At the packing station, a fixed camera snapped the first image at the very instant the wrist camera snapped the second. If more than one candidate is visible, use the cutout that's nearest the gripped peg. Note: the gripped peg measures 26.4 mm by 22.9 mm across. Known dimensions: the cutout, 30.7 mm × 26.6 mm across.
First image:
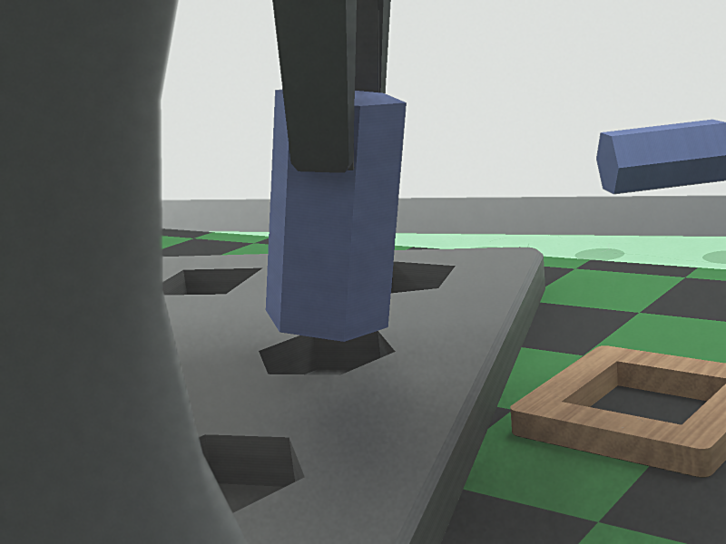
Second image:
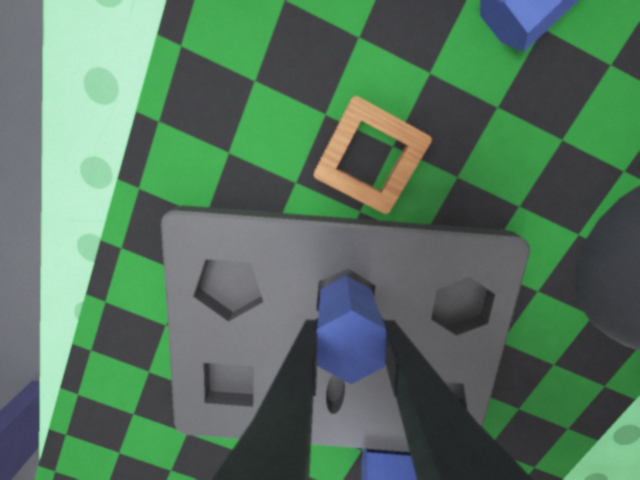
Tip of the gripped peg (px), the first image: (326, 318)
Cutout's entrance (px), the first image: (325, 351)
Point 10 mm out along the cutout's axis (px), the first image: (320, 306)
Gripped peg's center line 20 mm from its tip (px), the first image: (331, 226)
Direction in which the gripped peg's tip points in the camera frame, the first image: [-0.07, 0.95, 0.29]
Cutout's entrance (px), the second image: (345, 298)
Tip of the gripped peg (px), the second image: (345, 303)
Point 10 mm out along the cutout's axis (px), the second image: (346, 308)
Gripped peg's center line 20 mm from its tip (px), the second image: (347, 319)
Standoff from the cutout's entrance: 7 mm
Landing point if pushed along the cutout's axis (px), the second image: (345, 296)
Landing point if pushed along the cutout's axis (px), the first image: (329, 350)

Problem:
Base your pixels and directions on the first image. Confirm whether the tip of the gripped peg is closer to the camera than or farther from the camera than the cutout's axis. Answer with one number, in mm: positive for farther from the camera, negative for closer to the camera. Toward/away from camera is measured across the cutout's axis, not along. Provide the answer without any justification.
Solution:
0

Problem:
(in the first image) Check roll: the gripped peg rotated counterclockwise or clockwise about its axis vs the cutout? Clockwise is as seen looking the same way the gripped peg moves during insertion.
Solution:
Counterclockwise

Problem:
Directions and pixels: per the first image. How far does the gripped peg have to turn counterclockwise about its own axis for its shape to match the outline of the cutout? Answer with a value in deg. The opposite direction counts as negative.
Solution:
-5

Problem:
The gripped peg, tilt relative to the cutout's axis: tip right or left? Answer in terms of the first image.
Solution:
Left

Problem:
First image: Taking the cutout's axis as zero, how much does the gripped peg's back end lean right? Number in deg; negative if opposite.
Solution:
10

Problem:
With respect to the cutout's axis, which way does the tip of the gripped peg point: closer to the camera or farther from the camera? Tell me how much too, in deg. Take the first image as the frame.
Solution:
3 degrees farther

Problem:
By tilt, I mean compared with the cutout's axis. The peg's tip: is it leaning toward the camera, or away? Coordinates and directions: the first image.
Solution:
away
